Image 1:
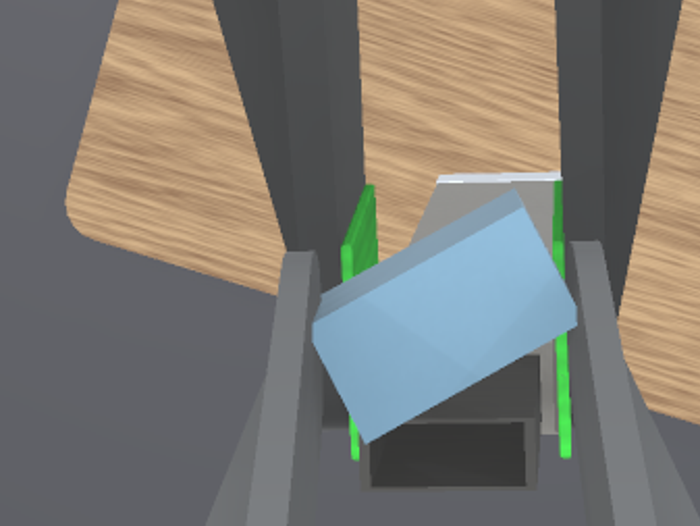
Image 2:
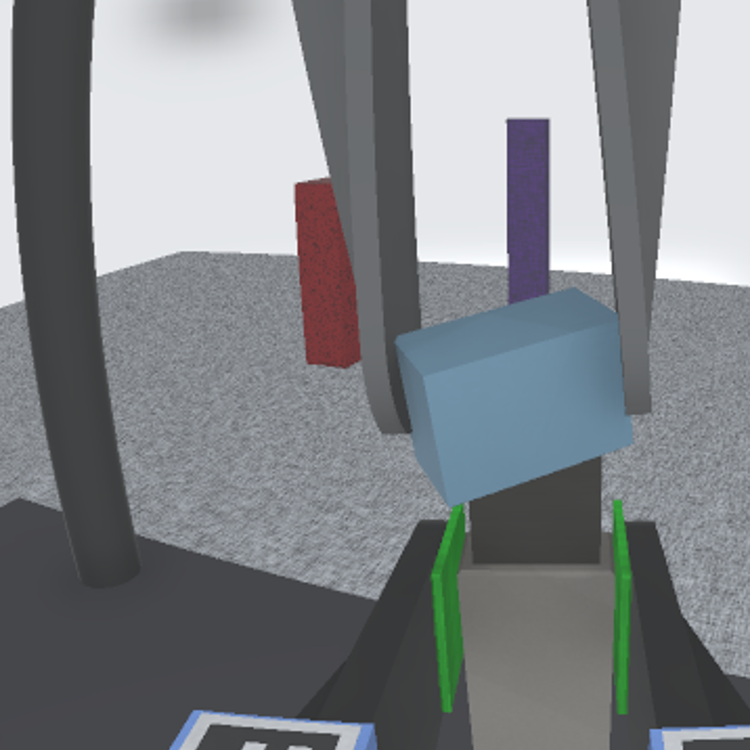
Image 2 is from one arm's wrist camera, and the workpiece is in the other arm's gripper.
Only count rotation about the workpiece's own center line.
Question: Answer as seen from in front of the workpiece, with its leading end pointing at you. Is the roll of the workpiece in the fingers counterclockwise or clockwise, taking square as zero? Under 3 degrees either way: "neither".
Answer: Clockwise
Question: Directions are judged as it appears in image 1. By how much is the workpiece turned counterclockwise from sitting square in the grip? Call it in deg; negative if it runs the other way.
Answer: 27
